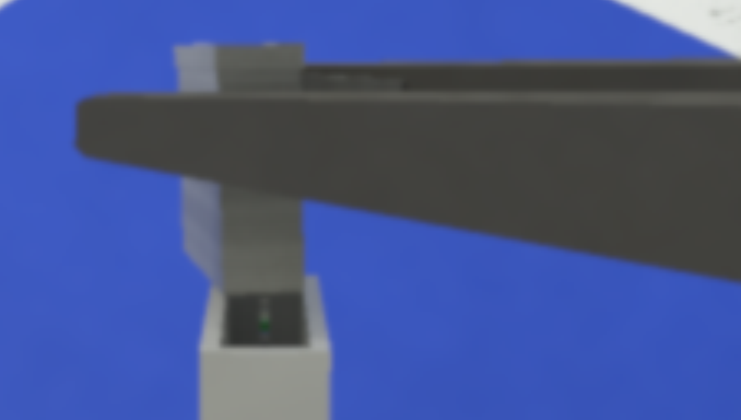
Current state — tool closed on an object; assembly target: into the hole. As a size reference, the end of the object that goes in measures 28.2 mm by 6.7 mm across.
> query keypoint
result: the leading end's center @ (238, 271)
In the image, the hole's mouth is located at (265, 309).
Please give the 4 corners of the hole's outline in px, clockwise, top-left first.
(227, 277), (302, 277), (310, 347), (219, 347)
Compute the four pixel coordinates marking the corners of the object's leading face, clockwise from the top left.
(183, 253), (251, 250), (305, 293), (222, 297)
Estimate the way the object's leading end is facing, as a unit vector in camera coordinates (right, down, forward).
[0.02, 1.00, 0.08]
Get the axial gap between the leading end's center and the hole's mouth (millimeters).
2 mm
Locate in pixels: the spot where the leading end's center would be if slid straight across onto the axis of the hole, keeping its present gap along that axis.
(265, 286)
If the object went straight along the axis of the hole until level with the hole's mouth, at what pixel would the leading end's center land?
(238, 293)
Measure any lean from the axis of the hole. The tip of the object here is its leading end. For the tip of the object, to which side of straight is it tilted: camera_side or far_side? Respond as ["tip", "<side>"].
["tip", "camera_side"]
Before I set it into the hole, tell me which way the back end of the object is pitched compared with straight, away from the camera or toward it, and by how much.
Away from the camera by 2°
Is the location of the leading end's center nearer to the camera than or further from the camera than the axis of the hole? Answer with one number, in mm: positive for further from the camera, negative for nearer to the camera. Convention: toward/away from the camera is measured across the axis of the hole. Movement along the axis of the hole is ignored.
7
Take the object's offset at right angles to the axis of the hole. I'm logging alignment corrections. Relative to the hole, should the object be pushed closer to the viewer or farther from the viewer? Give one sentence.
It should be pushed closer to the viewer.
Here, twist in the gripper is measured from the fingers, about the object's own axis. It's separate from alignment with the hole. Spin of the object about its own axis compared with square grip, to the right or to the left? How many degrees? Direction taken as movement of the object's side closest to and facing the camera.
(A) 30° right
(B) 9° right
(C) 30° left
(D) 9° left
A
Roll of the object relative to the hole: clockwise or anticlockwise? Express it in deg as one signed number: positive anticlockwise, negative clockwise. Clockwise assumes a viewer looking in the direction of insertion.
9
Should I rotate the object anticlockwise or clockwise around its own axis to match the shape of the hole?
clockwise
